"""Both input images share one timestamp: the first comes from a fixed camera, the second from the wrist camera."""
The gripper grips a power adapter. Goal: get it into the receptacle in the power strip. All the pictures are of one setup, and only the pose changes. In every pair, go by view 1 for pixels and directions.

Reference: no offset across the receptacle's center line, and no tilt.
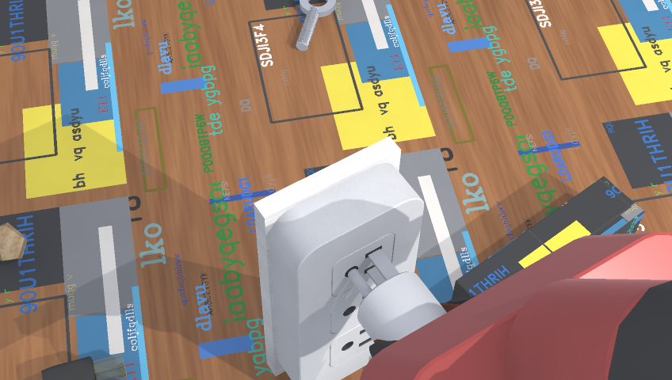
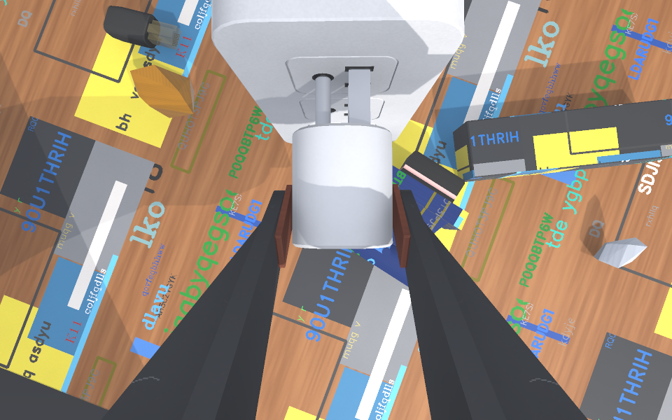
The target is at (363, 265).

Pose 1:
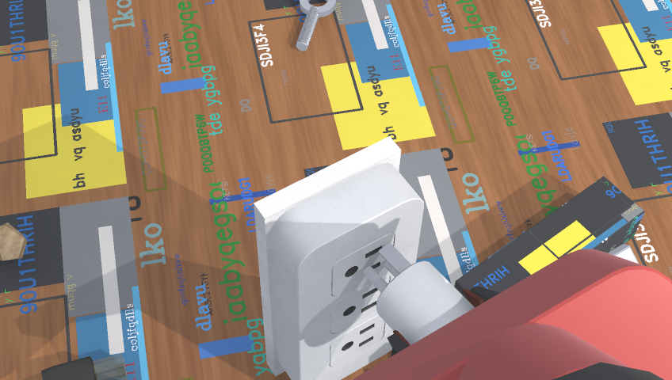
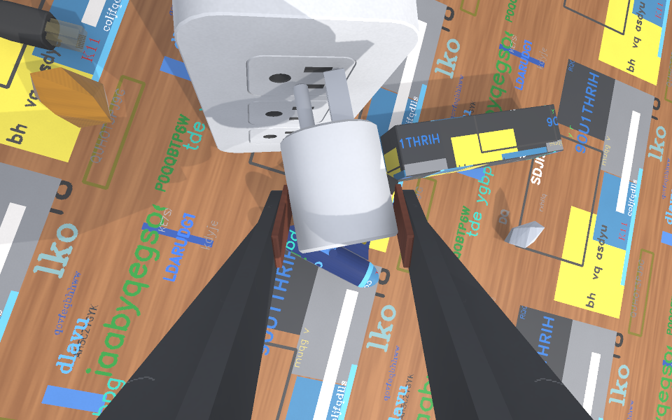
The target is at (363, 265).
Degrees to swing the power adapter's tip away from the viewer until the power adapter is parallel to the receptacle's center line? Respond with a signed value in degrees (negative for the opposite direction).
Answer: -1
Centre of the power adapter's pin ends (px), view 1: (376, 260)

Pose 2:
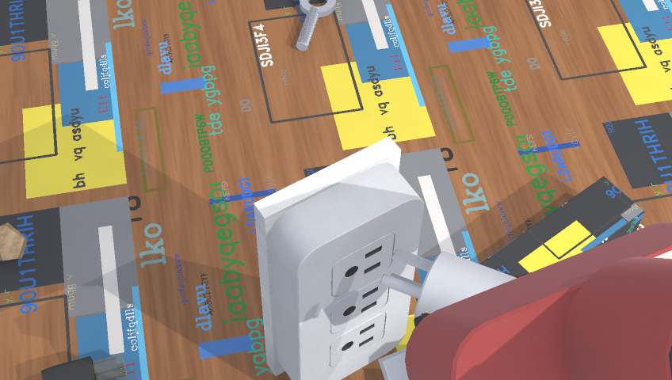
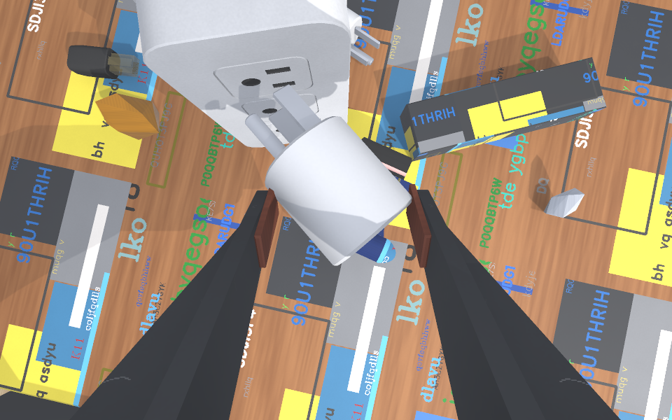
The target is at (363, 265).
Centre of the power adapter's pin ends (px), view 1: (387, 271)
